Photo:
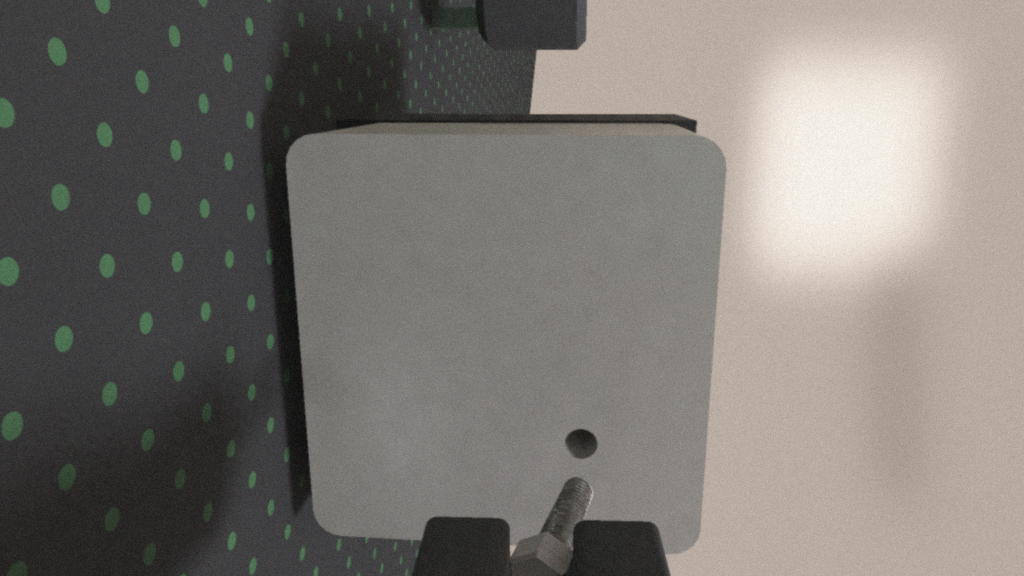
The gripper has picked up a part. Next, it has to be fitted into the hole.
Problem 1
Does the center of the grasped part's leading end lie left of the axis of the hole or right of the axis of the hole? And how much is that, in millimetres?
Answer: left, 0.2 mm
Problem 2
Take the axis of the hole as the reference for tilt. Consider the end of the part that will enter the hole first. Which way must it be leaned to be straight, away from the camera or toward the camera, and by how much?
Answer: Away from the camera, 3°
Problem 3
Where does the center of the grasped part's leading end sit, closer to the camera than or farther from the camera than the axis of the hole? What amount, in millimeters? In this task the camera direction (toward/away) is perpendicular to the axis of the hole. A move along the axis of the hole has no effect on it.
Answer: farther, 2.2 mm
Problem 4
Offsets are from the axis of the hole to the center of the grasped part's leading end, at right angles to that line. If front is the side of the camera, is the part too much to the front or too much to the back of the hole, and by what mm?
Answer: Too much to the back, 2.2 mm.
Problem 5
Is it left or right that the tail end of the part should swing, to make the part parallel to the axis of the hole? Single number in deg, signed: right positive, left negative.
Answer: 13
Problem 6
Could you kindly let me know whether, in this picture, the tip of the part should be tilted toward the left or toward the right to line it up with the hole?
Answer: The tip should be tilted toward the left.
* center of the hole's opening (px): (581, 444)
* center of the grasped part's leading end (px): (578, 490)
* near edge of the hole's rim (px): (581, 429)
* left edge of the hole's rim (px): (564, 443)
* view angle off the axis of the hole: 27 degrees
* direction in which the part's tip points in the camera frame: [0.33, -0.29, 0.90]
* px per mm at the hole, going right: 5.9
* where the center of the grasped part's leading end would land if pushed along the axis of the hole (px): (579, 455)
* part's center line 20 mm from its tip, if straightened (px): (576, 568)
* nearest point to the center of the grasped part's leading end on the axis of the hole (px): (580, 477)
